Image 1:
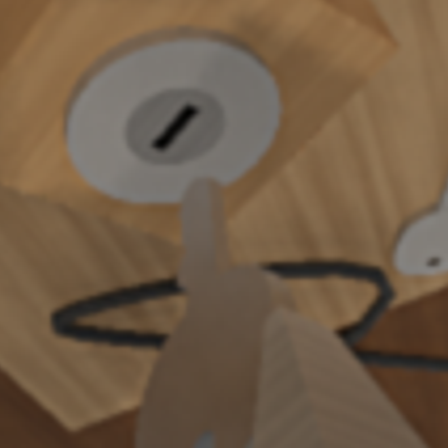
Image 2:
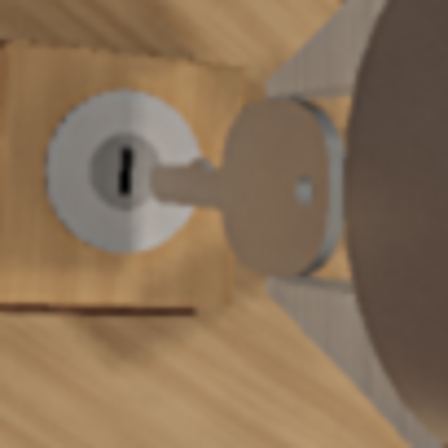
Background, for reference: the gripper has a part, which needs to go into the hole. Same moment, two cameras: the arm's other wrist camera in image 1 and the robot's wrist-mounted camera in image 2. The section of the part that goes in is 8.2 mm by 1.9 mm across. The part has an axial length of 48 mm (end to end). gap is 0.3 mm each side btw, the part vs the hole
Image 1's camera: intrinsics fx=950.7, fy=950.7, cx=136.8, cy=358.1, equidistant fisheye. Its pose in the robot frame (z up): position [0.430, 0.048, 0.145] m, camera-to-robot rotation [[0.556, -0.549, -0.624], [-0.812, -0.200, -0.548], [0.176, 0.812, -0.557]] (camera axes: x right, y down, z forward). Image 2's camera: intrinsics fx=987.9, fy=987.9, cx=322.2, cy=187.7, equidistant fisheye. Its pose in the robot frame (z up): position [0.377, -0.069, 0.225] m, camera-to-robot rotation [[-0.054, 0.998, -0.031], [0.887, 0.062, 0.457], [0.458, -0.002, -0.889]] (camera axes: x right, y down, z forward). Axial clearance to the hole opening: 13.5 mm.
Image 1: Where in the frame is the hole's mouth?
(175, 127)

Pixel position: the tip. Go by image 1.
(195, 188)

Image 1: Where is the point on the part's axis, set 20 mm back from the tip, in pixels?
(203, 294)

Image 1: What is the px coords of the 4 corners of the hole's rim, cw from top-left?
(186, 102), (201, 109), (164, 151), (149, 146)

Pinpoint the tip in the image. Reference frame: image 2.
(153, 177)

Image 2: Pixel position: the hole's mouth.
(126, 171)

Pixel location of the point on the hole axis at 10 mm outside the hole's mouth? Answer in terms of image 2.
(141, 170)

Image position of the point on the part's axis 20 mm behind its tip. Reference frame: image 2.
(219, 183)

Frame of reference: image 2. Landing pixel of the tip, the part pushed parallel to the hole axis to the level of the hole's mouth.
(131, 178)

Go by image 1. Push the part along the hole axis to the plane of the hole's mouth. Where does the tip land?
(173, 119)

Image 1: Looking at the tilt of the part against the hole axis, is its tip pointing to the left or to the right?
Right

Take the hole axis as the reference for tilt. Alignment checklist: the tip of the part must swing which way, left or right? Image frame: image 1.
left

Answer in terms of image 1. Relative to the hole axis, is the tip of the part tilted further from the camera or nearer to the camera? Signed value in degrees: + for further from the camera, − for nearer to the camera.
12

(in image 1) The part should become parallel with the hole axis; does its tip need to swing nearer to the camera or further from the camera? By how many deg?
12° nearer

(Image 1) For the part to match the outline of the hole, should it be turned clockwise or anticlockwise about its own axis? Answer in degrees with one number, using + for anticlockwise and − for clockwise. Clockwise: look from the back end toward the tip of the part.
-4

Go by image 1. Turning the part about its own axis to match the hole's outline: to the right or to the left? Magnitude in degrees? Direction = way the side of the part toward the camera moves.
4° right

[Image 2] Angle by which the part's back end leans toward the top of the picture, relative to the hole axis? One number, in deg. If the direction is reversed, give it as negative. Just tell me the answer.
-4

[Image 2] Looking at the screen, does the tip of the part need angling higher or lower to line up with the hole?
Lower
